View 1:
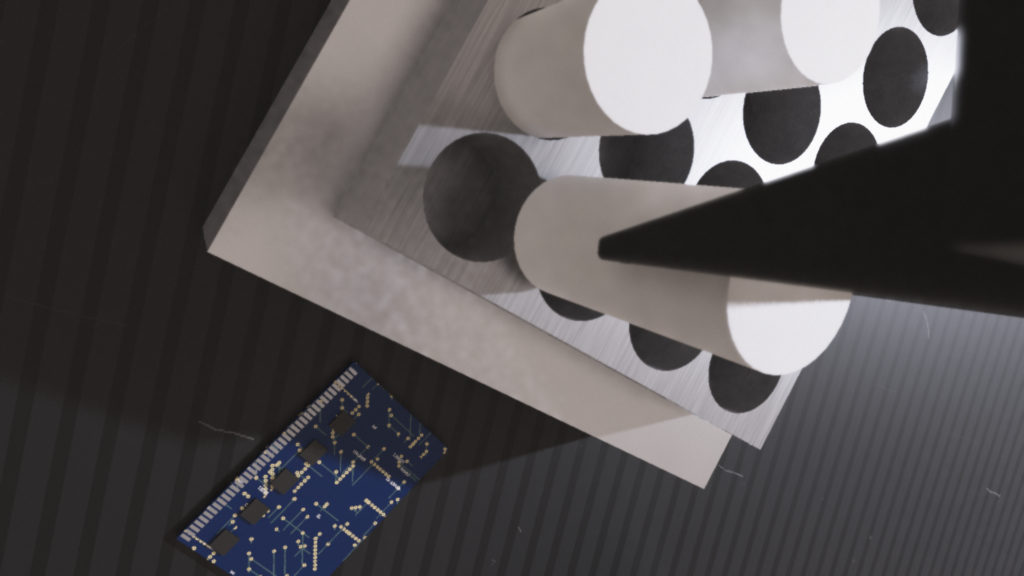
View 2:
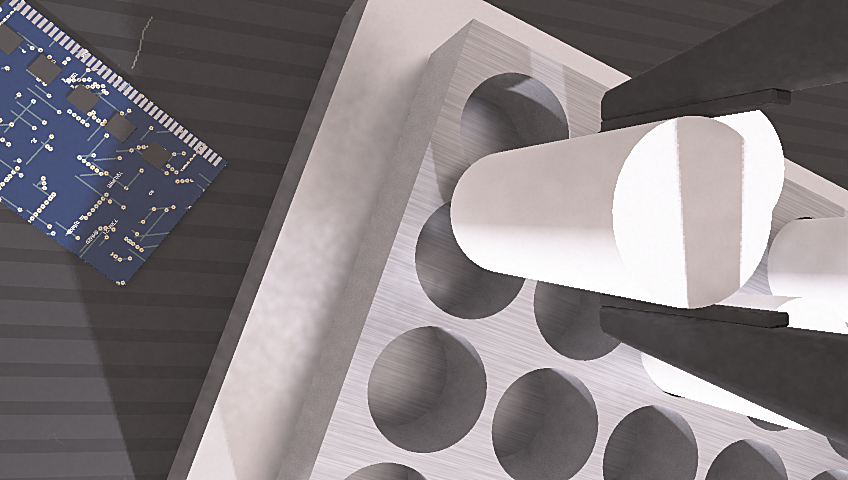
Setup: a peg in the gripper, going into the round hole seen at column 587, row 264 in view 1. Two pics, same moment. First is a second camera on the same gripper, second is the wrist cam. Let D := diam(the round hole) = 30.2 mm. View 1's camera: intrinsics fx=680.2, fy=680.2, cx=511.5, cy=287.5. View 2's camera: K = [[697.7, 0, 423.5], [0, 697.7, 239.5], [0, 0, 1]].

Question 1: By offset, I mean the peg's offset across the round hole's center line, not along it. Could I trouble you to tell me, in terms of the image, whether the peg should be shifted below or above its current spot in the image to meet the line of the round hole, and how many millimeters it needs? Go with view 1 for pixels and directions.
Below, 5 mm
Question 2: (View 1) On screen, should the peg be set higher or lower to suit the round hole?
lower
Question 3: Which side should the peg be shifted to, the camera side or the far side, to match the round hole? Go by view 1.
The far side, 11 mm.
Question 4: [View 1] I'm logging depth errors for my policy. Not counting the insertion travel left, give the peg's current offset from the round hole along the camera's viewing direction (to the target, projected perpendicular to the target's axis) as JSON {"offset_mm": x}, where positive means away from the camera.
{"offset_mm": -11}
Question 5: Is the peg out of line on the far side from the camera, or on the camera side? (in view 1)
On the camera side, 11 mm.
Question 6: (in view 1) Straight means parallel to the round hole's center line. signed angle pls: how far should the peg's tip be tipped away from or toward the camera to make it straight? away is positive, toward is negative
+3°
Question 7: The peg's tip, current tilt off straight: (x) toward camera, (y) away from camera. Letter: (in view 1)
x
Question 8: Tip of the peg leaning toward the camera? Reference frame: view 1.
Yes
